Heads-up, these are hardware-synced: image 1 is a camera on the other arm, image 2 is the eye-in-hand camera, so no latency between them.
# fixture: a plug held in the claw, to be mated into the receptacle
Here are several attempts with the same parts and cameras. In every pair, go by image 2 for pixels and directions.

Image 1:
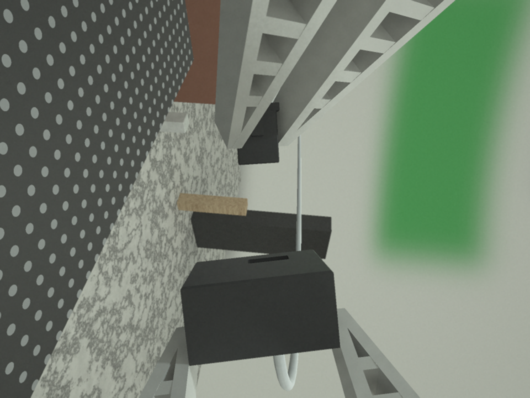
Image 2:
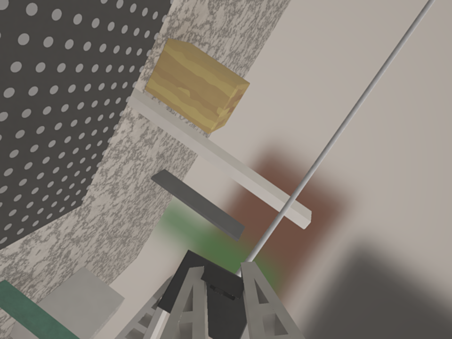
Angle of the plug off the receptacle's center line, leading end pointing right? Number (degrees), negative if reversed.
-1
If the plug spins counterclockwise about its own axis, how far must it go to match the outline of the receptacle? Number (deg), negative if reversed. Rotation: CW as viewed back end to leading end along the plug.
-2
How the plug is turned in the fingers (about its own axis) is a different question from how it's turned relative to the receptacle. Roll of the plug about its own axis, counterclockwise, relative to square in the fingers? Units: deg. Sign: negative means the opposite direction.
-31
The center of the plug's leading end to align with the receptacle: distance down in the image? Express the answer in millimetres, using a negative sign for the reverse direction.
-0.1
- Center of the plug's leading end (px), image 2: (223, 282)
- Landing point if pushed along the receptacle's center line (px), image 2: (224, 288)
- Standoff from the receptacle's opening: 26.4 mm

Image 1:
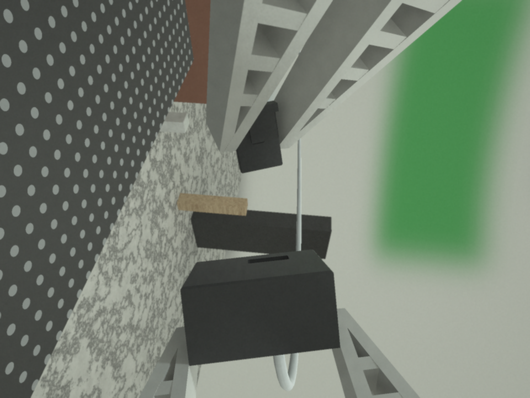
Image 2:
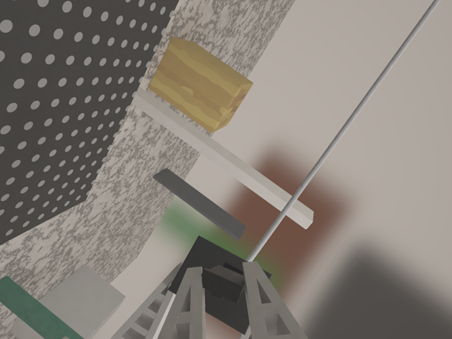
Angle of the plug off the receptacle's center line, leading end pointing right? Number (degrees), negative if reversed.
12
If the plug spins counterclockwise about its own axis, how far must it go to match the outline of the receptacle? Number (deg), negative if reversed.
-5
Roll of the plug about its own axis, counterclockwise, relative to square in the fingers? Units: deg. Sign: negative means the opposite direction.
-27
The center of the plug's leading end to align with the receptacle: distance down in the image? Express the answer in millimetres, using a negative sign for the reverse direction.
-4.1
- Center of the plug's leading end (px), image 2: (230, 277)
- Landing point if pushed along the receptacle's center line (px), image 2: (230, 284)
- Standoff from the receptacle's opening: 25.3 mm

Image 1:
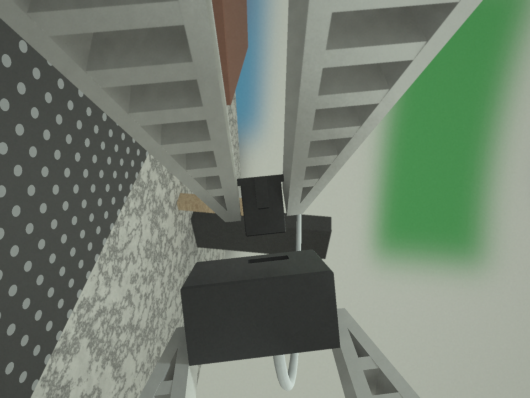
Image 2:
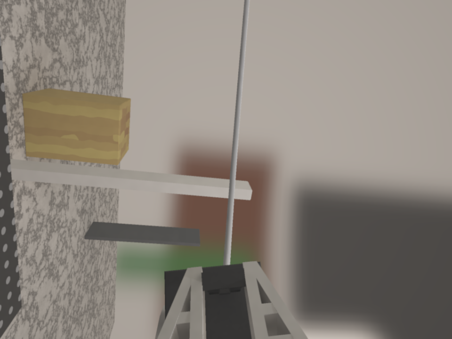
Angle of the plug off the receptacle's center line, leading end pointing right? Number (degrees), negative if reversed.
0
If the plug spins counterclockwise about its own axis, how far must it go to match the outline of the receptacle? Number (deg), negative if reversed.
0
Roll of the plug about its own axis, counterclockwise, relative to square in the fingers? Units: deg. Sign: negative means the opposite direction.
0
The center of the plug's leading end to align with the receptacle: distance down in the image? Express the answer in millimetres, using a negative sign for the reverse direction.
0.0
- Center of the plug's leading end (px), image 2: (223, 284)
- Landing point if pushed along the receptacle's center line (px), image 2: (224, 285)
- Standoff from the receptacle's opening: 7.3 mm

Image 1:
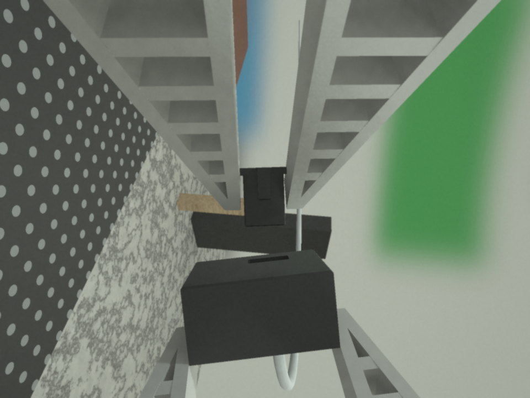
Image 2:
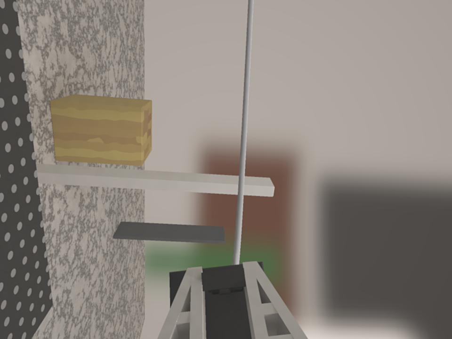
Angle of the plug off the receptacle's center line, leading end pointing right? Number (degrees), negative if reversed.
-4
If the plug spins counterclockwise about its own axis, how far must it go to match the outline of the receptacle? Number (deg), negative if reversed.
0
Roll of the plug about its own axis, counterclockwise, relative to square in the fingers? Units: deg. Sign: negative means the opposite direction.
0
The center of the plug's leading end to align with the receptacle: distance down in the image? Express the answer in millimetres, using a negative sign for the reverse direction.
-0.1
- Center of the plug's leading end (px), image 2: (224, 283)
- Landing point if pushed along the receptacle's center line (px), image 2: (226, 286)
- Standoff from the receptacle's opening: 9.6 mm
